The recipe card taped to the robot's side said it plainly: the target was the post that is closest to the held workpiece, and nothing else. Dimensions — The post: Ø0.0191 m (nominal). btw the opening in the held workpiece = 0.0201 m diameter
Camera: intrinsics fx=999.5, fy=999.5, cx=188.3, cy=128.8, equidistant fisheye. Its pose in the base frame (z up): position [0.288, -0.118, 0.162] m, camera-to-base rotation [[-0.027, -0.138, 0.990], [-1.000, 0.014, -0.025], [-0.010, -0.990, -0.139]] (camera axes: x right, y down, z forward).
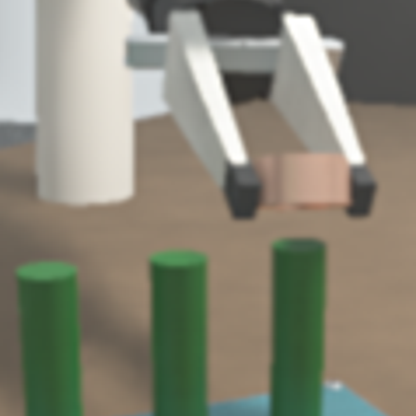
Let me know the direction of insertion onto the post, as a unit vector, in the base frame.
[0.00, 0.00, -1.00]

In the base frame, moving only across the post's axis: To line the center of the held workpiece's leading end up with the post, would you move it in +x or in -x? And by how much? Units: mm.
Can't tell exactly from this view: probably between 9.0 mm -x and 9.0 mm +x. A closer look or another angle would help.

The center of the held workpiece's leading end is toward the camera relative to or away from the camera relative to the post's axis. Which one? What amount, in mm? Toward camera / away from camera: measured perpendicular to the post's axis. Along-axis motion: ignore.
Can't tell exactly from this view: somewhere between 18.0 mm toward and 2.0 mm away. A closer look or another angle would help.

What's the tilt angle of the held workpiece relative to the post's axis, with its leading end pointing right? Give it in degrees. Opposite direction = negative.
2

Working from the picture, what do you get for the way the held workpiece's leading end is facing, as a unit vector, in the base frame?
[-0.28, 0.00, -0.96]

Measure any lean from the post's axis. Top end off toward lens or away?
away
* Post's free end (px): (299, 244)
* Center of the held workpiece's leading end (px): (302, 207)
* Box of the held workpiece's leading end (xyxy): [254, 203, 350, 210]
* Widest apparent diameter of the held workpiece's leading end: 96 px
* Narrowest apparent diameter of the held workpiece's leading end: 6 px
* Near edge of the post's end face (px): (299, 251)
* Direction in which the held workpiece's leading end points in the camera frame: [0.02, 0.99, -0.14]
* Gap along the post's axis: 13.2 mm
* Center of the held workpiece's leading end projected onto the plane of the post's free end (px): (301, 245)
